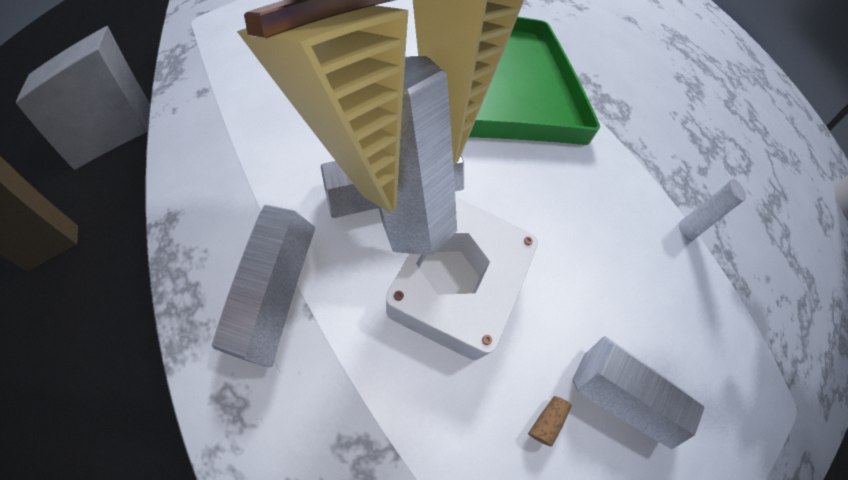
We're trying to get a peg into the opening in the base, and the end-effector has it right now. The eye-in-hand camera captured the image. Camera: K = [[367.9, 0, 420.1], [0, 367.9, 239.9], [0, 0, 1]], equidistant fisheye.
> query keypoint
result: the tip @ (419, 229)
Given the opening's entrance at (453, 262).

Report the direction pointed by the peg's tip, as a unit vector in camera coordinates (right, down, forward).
[0.11, 0.65, 0.75]
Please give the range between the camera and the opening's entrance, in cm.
17.4 cm
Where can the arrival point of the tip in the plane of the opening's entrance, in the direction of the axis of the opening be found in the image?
(417, 239)
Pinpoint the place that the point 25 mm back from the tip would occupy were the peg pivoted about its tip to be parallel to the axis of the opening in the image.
(424, 201)
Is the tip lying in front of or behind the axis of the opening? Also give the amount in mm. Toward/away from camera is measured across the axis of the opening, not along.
6.3 mm behind
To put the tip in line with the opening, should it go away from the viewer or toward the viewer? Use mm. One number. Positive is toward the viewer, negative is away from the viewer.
6.3
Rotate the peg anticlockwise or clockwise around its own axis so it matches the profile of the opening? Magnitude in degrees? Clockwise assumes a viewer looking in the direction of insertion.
15° anticlockwise
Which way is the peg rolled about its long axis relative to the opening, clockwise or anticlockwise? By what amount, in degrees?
15° clockwise
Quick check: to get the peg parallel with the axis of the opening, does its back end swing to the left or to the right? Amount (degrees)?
15° right
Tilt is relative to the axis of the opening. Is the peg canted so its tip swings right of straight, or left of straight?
Right
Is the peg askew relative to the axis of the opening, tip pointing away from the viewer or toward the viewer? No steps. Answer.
toward
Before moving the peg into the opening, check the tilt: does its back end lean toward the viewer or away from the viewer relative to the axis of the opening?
away
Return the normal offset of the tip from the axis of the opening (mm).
20.6
